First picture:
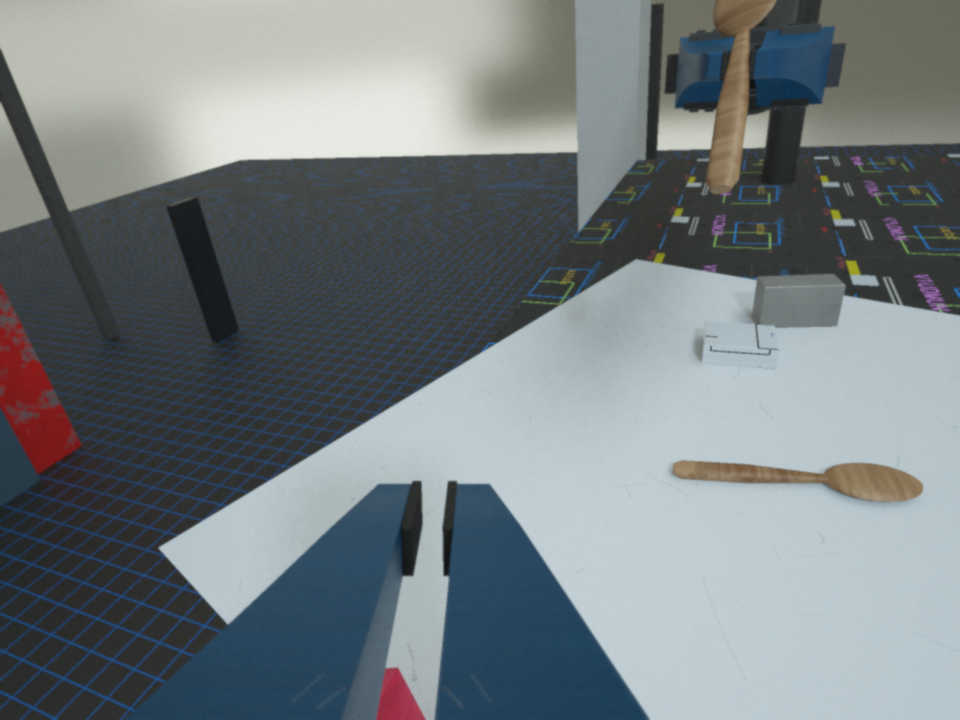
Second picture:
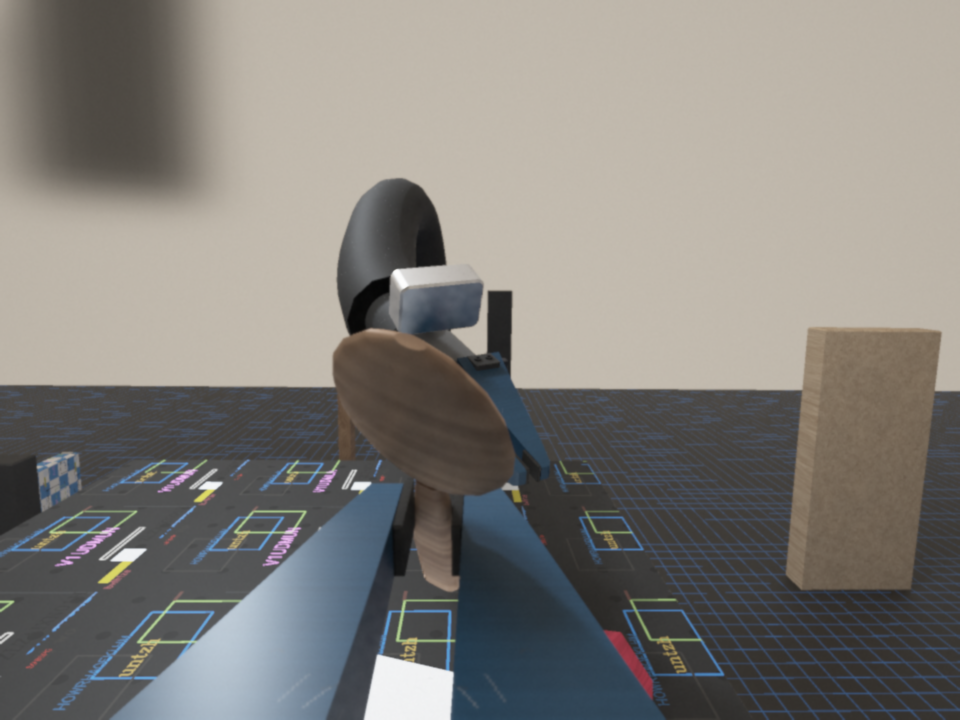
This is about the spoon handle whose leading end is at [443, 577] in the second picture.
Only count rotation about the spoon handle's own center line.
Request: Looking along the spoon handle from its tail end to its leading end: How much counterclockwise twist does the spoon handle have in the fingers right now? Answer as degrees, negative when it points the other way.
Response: -25.6

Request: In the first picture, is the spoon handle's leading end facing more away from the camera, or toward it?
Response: toward

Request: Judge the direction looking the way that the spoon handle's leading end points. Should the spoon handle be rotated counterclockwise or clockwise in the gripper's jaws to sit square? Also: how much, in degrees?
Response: 25.6° counterclockwise
